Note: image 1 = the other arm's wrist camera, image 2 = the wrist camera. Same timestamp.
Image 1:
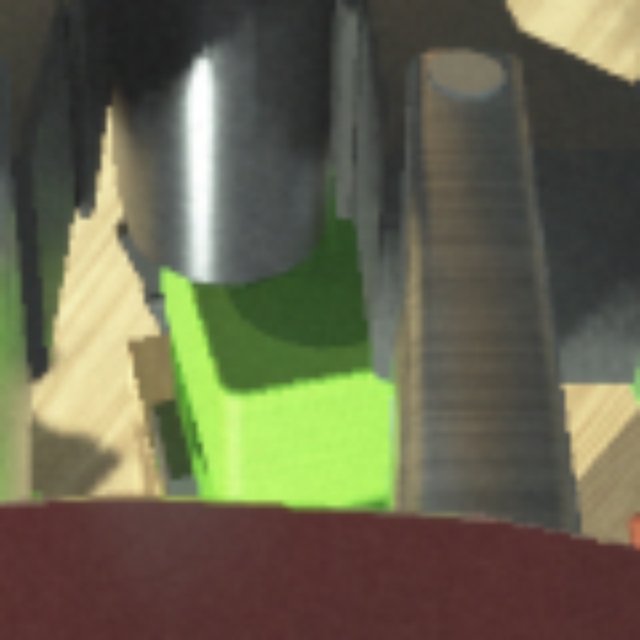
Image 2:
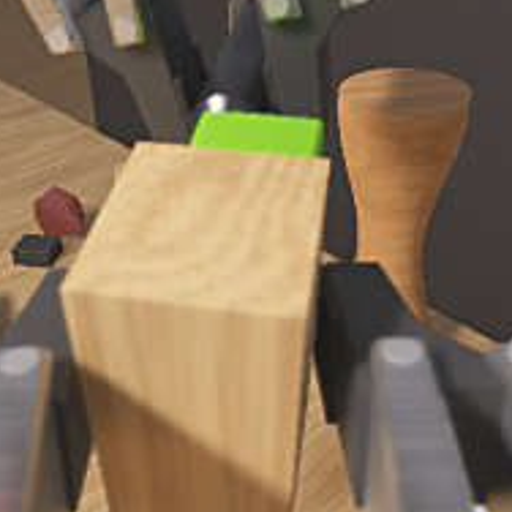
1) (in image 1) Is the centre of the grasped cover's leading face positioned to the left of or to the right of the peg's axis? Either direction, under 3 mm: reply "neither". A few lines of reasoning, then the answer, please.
Leading end at (312, 253), peg at (217, 208)
Gap along the axis ≈ 7.5 mm
Pushed straight on, it lands at (314, 185)
Its miss has a component of 96.6 px right
Scale that way ≈ 11.69 px/mm
Offset = 96.6 / 11.69 = 8.3 mm
=> right
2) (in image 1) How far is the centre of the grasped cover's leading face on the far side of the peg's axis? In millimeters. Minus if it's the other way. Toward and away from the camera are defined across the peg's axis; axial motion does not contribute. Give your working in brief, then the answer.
Image 1: leading end at (312, 253), peg at (217, 208)
Image 2: leading end at (261, 180), peg at (225, 151)
Let g be the gap along the axis, d the offset away from image 1's camera, and s the offset to the right in image 1
s ≈ 8.3 mm
In image 1 it looks 4.0 mm out along the axis: 0.78 g - 0.63 d + 0.03 s = 4.0
In image 2 it looks 2.9 mm out along the axis: 0.57 g + 0.69 d - 0.44 s = 2.9
Solving: g = 7.5 mm, d = 3.3 mm
=> 3.3
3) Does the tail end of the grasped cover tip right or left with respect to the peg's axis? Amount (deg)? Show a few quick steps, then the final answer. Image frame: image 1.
Leading end at (312, 253)
20 mm back along its center line: (310, 419)
If it were straight, that would be at (307, 418)
The difference has a component of 3.5 px right
At about 10.54 px/mm, that's 3.5 / 10.54 = 0.3 mm
Its tail end leans asin(0.3 / 20) = 1° that way, so its leading end points left
=> right, 1 deg
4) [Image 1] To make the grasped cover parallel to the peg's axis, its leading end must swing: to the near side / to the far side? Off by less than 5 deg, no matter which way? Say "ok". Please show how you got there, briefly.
Leading end at (312, 253)
20 mm back along its center line: (310, 419)
If it were straight, that would be at (307, 418)
The difference has a component of 1.4 px to the near side
At about 8.14 px/mm, that's 1.4 / 8.14 = 0.2 mm
Its tail end leans asin(0.2 / 20) = 1° that way, so its leading end points to the far side
=> ok
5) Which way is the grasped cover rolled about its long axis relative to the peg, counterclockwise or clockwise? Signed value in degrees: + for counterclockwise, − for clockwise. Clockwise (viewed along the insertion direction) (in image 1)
1
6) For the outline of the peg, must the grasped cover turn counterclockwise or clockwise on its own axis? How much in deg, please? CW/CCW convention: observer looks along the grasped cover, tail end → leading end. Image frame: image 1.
clockwise, 1 deg
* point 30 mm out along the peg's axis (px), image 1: (219, 462)
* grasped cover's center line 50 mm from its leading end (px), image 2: (210, 371)
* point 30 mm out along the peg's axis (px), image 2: (191, 244)
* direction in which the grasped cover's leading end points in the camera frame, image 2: [0.19, -0.64, 0.74]
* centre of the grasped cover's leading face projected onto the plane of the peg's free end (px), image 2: (267, 160)
